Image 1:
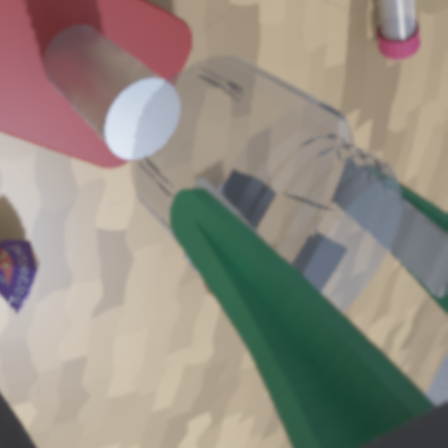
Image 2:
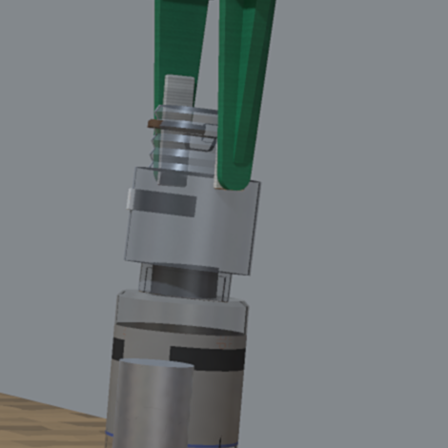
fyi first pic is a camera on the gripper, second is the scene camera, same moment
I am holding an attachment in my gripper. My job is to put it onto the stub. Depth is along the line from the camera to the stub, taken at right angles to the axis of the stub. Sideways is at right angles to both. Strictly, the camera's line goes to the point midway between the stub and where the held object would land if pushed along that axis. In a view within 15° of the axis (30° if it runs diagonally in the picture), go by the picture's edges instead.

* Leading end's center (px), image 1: (185, 126)
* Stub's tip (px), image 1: (143, 119)
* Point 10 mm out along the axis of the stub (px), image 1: (162, 137)
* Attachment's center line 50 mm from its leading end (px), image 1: (329, 241)
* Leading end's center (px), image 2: (183, 296)
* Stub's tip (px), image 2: (156, 362)
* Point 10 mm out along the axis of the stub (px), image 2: (159, 329)
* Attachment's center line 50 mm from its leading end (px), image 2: (203, 130)
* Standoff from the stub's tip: 19.9 mm
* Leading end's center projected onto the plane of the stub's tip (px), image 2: (177, 363)
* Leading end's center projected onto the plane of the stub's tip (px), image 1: (144, 92)
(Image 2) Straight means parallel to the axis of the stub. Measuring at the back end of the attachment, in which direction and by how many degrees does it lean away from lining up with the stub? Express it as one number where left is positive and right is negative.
-2°
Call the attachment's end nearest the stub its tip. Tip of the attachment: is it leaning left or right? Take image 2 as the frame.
Left.
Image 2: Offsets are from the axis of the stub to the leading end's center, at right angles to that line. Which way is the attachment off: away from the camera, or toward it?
away
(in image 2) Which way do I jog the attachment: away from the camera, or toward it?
toward
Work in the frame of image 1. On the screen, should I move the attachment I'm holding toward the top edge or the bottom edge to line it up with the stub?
bottom
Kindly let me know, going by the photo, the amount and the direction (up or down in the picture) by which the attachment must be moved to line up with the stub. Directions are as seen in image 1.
Down, 5.4 mm
